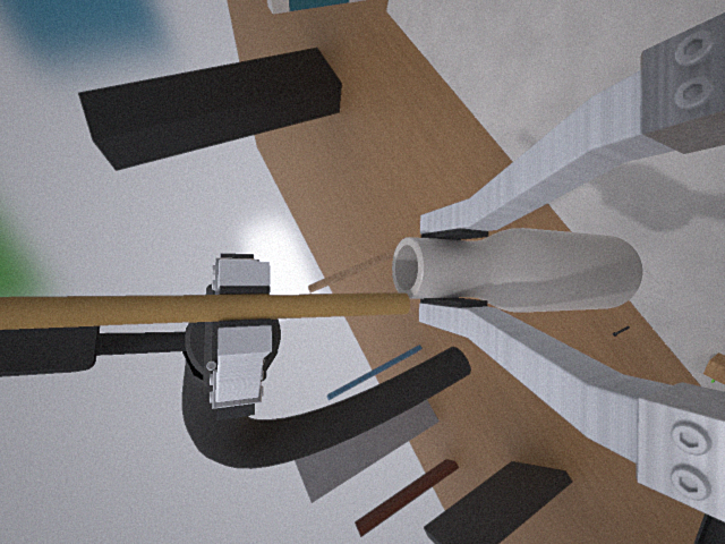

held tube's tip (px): (404, 303)
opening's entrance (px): (405, 267)
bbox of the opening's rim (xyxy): [395, 245, 418, 290]
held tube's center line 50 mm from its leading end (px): (263, 306)
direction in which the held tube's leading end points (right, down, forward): [0.92, 0.02, 0.38]
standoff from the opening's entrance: 2.4 mm
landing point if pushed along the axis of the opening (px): (410, 303)
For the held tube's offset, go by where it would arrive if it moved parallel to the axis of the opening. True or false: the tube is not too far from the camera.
True
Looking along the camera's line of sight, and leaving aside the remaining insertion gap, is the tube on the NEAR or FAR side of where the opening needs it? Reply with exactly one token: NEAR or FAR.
NEAR
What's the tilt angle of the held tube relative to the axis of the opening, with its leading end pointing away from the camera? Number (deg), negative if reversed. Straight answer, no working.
0
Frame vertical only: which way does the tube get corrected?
Toward the top
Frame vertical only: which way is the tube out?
Toward the bottom
